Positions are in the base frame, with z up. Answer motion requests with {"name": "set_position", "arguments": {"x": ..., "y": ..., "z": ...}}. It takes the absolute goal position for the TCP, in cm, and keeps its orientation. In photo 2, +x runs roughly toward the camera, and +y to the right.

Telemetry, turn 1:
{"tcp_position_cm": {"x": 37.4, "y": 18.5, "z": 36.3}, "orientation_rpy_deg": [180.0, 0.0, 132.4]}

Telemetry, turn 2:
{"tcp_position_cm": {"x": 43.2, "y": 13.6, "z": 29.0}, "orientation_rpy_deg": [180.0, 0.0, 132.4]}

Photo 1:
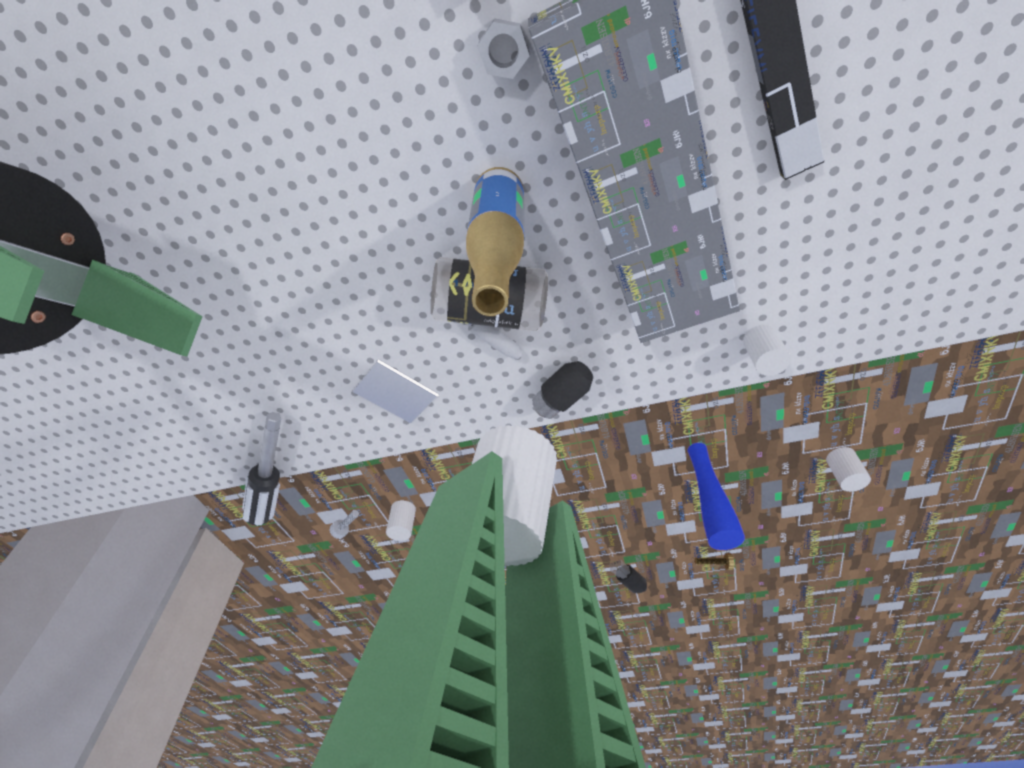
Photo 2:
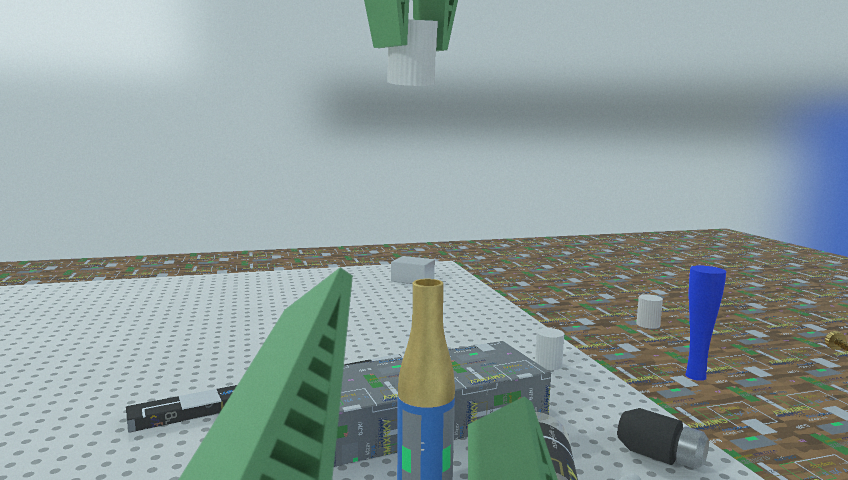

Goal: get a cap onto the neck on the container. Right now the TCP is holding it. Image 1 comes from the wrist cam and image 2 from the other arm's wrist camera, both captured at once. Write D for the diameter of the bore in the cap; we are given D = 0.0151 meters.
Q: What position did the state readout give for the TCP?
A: {"x": 43.2, "y": 13.6, "z": 29.0}

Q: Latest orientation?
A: [180.0, 0.0, 132.4]
